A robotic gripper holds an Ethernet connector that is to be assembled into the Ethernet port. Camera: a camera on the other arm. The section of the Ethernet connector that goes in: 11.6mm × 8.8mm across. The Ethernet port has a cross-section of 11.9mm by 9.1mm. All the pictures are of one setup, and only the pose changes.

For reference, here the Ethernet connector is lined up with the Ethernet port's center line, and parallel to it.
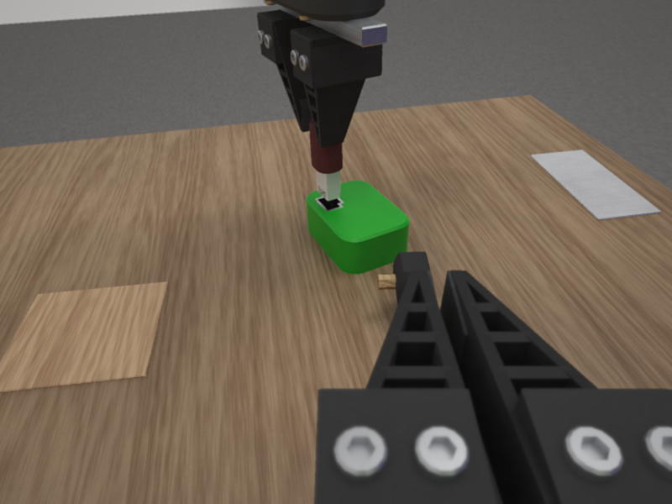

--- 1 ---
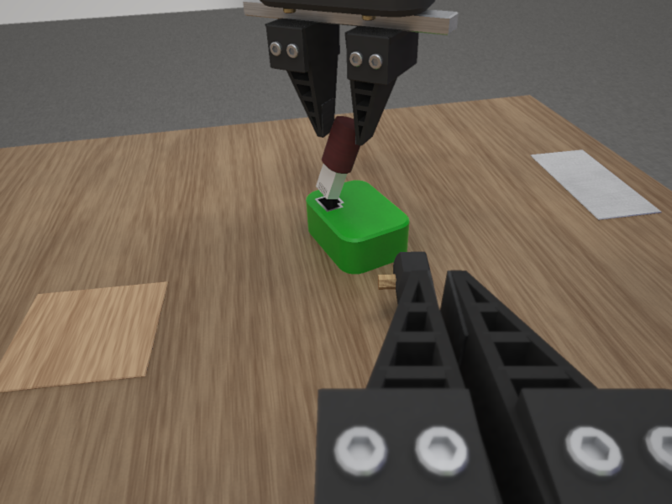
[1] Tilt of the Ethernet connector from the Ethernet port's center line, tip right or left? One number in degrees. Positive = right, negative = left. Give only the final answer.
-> -19

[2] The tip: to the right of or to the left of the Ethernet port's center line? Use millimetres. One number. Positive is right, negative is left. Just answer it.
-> -0.7

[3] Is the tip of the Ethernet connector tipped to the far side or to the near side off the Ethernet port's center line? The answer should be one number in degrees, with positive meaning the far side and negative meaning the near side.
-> -2

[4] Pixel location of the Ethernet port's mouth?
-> [328, 203]

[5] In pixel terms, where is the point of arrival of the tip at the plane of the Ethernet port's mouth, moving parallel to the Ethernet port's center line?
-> [327, 201]

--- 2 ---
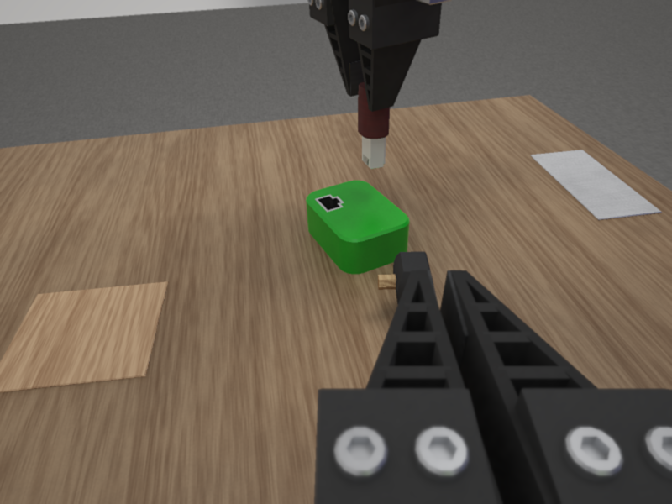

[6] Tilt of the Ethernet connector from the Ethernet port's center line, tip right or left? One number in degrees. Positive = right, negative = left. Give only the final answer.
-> -1

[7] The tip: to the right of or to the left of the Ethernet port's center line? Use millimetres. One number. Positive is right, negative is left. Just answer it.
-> +21.5

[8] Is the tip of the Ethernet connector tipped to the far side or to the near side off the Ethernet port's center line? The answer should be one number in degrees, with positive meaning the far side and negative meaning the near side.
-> -4

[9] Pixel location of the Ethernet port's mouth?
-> [328, 203]

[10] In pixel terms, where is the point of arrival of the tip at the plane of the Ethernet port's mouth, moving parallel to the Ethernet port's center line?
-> [371, 195]

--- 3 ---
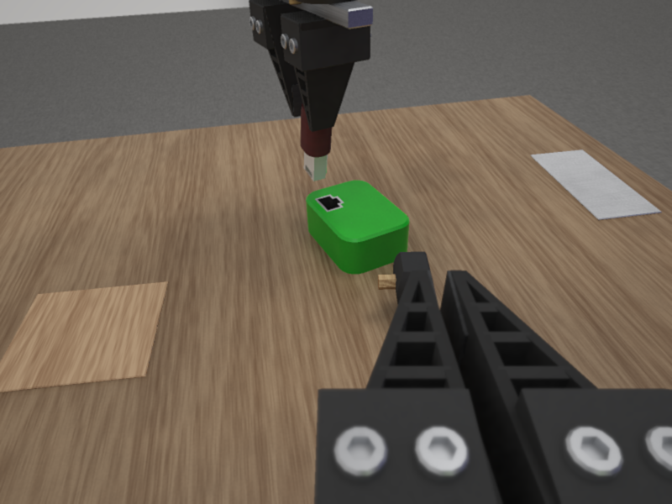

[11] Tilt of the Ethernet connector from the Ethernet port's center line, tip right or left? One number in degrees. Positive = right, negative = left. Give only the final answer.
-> -5

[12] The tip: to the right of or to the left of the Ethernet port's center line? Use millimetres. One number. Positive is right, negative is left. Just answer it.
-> -6.3

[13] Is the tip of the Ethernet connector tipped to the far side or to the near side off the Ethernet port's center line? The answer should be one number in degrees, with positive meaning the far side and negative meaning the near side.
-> +9

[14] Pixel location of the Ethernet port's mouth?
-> [328, 203]

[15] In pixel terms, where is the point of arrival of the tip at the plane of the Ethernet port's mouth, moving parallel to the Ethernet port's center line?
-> [315, 189]

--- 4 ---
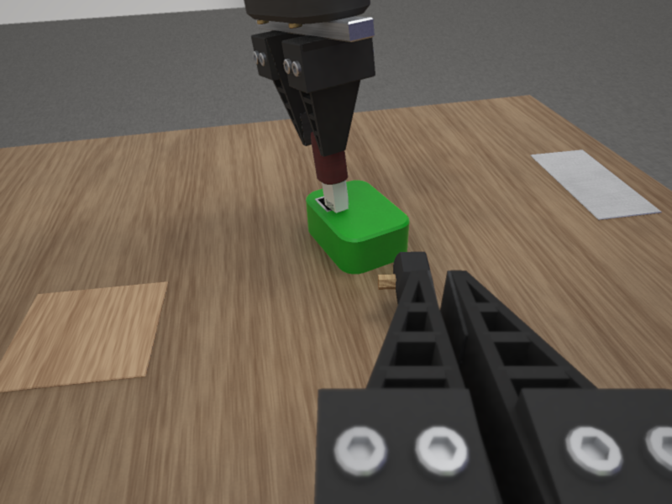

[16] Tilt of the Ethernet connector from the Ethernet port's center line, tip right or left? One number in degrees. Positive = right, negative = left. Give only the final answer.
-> +6

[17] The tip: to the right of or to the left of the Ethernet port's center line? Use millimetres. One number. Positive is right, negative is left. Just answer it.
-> +3.8

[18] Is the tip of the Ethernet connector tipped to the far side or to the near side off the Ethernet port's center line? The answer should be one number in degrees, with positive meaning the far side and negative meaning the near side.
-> -6

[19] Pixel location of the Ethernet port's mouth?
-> [328, 203]

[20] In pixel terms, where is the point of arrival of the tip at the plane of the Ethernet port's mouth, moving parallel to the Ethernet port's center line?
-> [336, 208]

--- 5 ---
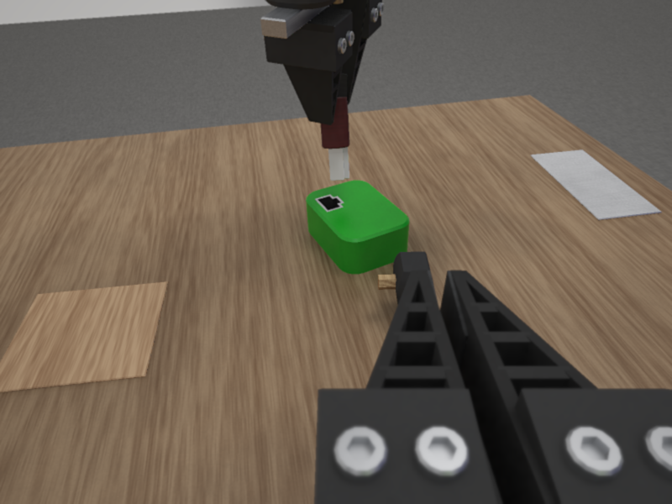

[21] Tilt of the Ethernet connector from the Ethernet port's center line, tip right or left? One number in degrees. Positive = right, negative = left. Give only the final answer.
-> +1

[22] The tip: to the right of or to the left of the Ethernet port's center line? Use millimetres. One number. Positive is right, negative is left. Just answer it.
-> +4.9

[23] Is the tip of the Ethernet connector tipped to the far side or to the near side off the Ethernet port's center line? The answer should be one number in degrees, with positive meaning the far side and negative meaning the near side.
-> -17

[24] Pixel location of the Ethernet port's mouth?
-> [328, 203]

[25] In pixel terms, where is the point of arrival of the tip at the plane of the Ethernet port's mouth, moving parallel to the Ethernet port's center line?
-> [338, 200]

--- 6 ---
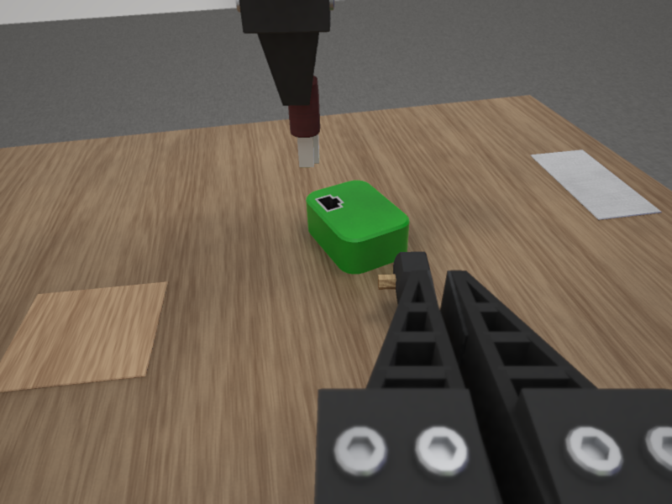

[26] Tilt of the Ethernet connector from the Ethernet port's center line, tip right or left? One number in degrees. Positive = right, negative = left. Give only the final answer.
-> -1

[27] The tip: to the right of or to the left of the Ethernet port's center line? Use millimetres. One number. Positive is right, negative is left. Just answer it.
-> -9.0

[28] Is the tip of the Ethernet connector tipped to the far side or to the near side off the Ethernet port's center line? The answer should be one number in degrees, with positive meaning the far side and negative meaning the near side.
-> +1

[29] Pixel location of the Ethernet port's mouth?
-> [328, 203]

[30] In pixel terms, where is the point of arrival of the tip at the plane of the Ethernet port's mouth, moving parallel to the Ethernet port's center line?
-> [310, 208]

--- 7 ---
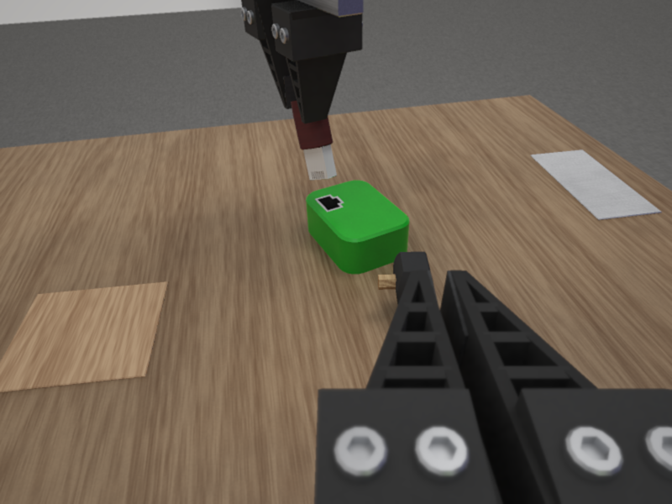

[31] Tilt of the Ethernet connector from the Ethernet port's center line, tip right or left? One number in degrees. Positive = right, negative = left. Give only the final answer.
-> +9

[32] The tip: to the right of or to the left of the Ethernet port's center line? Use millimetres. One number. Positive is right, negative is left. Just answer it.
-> -2.1

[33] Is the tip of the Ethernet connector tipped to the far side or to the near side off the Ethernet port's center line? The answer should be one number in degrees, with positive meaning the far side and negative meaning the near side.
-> -19

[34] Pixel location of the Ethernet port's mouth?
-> [328, 203]

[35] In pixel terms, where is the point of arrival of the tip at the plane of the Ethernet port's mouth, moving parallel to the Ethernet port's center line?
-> [324, 203]
